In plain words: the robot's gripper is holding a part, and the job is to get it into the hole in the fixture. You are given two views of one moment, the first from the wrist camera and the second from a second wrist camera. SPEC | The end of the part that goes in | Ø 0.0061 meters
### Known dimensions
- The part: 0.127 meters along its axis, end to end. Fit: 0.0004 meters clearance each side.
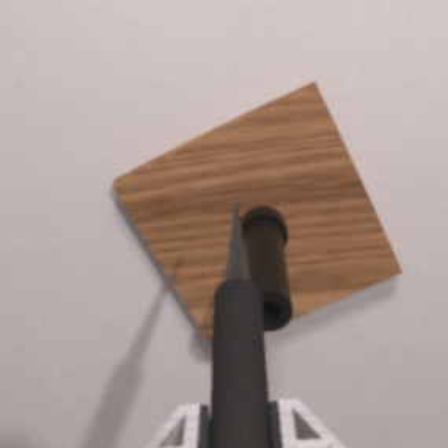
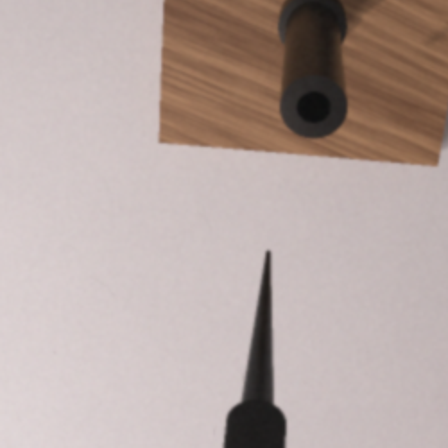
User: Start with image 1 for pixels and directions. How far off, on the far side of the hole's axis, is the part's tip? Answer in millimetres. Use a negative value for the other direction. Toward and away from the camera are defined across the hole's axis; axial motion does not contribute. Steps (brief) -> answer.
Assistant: Image 1: tip at (236, 205), hole at (269, 311)
Image 2: tip at (268, 252), hole at (313, 107)
Let g be the gap along the axis, d the offset away from image 1's camera, and s the offset to the right in image 1
s ≈ -7.5 mm
In image 1 it looks -29.6 mm out along the axis: 0.48 g + 0.87 d + 0.03 s = -29.6
In image 2 it looks 30.7 mm out along the axis: 0.37 g - 0.81 d - 0.46 s = 30.7
Solving: g = -0.1 mm, d = -33.7 mm
Answer: -33.7
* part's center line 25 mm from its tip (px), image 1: (236, 242)
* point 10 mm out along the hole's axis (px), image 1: (271, 329)
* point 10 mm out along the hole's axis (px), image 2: (314, 127)
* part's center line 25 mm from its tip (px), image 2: (263, 320)
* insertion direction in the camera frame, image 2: [0.00, -0.46, 0.89]
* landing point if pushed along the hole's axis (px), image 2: (268, 252)
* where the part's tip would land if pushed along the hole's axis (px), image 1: (236, 205)
